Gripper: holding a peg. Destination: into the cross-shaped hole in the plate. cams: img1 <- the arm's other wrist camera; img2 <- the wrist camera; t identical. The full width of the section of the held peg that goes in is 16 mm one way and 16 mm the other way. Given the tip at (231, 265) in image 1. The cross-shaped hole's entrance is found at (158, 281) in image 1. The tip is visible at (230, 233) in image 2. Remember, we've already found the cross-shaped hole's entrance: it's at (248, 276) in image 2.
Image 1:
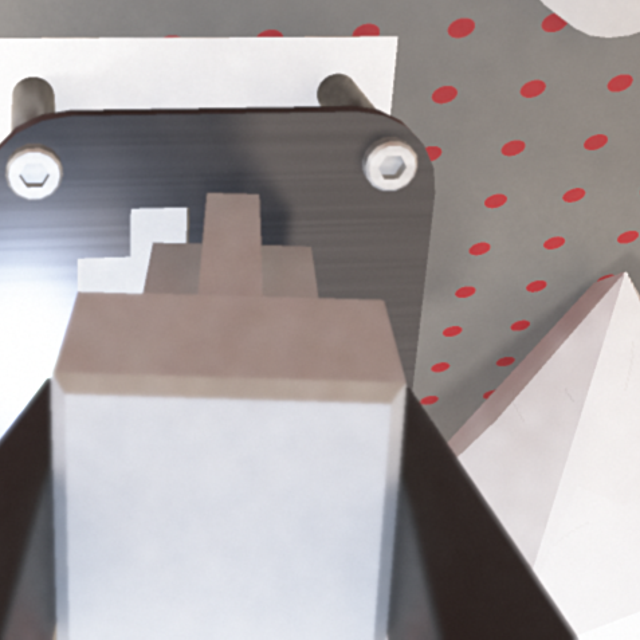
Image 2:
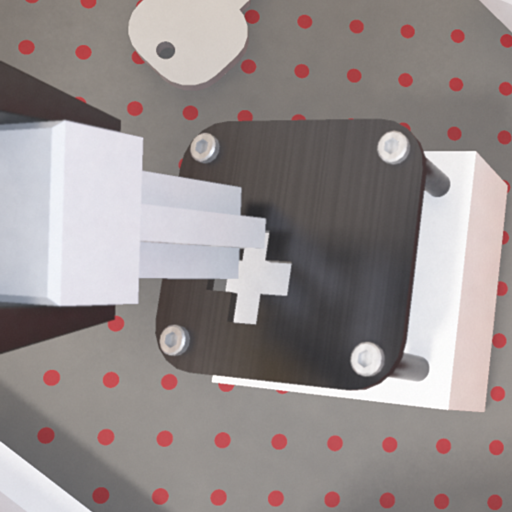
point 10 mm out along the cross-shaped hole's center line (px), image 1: (169, 329)
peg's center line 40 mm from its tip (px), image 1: (225, 486)
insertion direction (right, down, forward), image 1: [-0.15, -0.37, 0.92]
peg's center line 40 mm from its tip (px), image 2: (34, 216)
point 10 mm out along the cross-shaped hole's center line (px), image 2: (214, 265)
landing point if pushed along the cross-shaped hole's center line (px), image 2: (239, 236)
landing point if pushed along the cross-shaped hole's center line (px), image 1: (227, 253)

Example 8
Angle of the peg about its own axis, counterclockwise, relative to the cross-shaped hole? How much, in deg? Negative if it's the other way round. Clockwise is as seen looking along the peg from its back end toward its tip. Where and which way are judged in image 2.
0.6

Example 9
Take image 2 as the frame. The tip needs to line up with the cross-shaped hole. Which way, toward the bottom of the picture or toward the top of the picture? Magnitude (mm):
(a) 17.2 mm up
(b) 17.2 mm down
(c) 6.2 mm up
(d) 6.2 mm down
d

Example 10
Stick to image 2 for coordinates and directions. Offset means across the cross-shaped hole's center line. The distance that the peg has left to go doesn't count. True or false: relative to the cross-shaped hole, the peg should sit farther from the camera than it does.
False

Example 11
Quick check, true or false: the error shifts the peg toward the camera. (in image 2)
False

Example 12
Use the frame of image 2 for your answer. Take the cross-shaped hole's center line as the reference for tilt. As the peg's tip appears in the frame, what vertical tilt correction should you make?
Tip tilted down

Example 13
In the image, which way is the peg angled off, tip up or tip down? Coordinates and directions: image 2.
Tip up

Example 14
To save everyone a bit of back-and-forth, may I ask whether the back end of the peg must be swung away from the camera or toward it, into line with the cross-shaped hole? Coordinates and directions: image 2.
Toward

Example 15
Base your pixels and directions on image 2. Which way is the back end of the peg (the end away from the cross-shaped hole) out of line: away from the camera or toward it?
Away from the camera

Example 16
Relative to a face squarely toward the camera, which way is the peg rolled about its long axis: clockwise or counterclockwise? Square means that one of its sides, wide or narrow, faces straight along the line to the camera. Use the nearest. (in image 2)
counterclockwise

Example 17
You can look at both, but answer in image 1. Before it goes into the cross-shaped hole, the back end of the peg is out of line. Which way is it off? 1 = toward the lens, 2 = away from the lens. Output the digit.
1

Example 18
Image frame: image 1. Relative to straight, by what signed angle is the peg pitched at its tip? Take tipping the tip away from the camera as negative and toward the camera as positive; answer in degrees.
-6.7°
